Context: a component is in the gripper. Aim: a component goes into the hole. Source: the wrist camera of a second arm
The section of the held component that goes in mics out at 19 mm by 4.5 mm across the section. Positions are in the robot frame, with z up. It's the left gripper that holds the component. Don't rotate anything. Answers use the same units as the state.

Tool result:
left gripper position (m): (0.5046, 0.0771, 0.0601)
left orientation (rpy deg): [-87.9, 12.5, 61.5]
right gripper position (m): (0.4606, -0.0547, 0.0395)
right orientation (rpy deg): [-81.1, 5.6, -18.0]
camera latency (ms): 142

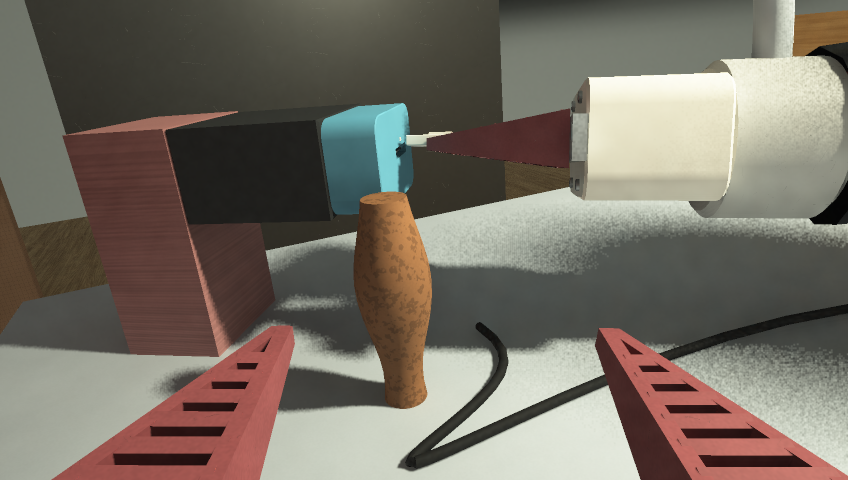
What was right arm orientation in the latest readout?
[-81.1, 5.6, -18.0]
